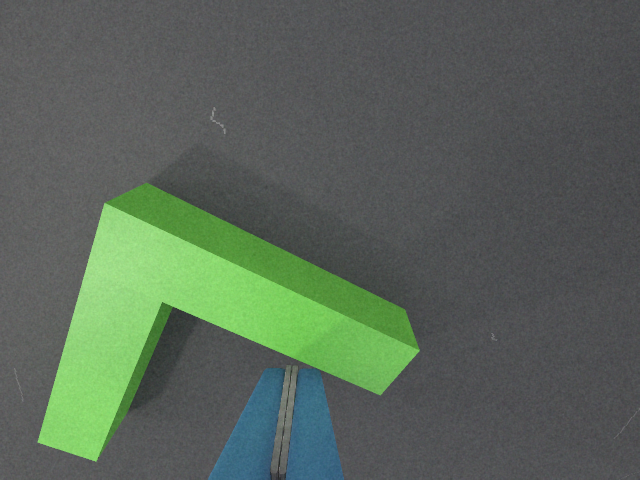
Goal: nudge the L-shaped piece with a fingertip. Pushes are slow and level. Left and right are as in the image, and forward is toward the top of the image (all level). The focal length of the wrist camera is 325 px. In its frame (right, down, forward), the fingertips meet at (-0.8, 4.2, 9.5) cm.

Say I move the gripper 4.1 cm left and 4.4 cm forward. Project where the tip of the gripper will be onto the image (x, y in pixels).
(117, 244)

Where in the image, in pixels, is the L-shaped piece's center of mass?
(189, 324)

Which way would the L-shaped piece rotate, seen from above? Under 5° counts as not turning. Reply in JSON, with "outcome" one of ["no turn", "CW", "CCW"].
{"outcome": "CCW"}
